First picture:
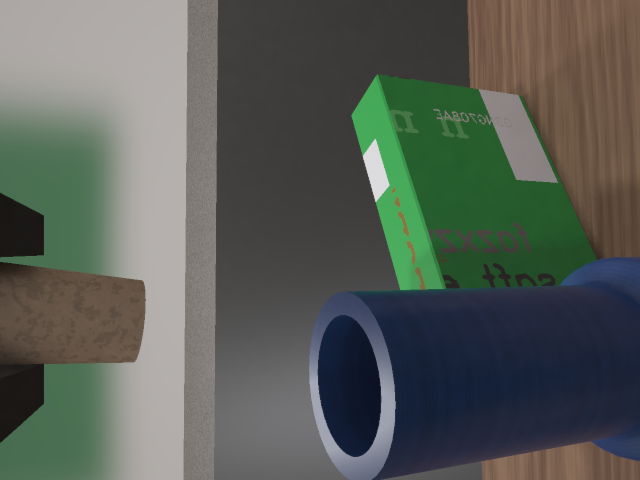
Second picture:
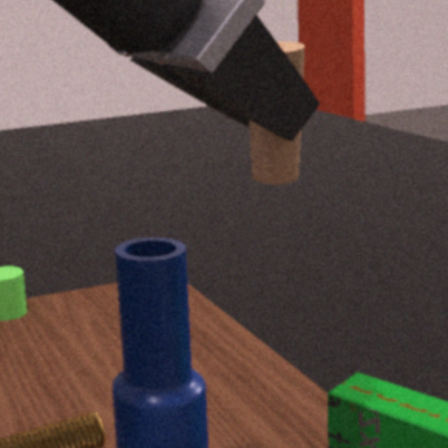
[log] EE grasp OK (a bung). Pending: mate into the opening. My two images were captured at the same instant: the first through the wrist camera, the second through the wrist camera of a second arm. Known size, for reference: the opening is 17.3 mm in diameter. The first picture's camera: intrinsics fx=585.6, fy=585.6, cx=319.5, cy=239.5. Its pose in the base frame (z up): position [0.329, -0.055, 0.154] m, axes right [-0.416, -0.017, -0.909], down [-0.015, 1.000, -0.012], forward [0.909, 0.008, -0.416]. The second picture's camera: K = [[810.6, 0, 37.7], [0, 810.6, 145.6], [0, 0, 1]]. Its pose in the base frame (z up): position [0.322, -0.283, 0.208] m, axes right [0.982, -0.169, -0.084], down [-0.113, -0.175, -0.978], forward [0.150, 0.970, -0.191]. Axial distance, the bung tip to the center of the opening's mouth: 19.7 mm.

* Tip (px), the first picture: [137, 320]
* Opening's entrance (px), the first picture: [346, 384]
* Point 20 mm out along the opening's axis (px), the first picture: [185, 400]
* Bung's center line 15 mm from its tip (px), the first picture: [44, 315]
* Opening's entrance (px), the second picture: [150, 248]
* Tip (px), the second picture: [275, 176]
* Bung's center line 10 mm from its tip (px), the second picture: [275, 147]
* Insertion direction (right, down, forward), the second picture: [0.08, 0.98, 0.19]
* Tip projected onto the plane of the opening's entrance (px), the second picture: [276, 233]
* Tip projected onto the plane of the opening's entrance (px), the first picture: [243, 316]
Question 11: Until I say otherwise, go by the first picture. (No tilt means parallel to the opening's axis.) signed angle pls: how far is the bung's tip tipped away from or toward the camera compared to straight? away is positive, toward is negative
+2.4°
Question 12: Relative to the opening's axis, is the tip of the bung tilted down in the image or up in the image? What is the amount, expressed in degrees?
Down, 5.8°
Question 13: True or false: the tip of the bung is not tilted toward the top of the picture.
True
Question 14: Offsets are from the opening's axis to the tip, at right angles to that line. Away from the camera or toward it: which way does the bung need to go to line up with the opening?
toward
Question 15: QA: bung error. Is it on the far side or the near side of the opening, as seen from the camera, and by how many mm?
Far side, 42 mm
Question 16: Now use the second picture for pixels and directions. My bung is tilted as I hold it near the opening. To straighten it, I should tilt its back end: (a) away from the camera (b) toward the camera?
a
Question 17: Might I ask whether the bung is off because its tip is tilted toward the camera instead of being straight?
No
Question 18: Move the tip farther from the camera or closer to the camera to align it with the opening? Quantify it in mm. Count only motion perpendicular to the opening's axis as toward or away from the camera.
Closer, 13 mm
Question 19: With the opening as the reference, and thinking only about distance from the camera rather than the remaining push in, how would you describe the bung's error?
Further from the camera than the target
